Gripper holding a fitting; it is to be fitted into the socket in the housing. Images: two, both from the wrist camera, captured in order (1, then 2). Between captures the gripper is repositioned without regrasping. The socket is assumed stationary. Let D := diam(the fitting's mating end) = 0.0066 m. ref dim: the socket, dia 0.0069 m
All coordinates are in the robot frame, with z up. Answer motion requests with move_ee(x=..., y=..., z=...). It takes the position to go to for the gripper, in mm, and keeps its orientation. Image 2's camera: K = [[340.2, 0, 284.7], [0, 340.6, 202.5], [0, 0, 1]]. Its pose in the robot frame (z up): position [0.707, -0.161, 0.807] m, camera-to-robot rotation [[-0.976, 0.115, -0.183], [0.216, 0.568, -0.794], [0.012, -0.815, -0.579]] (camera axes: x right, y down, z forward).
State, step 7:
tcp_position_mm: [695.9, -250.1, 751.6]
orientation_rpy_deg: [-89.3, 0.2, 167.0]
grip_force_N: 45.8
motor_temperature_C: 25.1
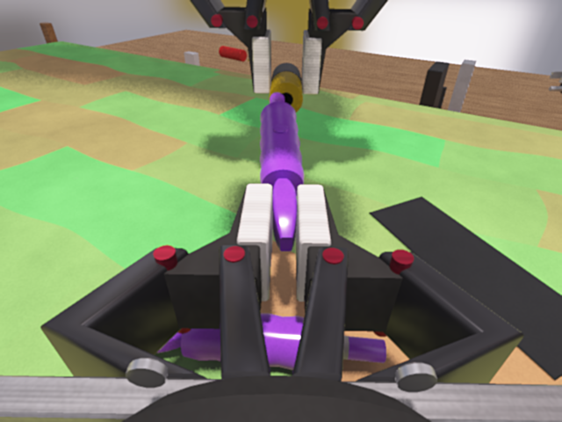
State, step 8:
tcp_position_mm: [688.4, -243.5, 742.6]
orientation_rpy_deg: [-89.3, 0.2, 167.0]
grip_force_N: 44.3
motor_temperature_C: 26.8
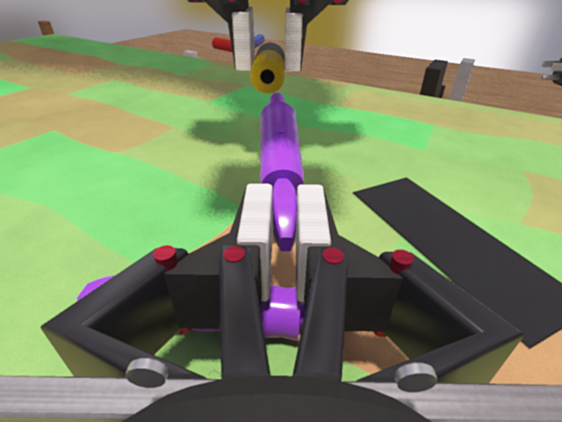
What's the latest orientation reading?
[-89.3, 0.2, 167.0]
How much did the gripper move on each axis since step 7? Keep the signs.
[-7.5, 6.6, -9.0]
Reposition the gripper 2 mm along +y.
move_ee(x=688.4, y=-241.5, z=742.6)
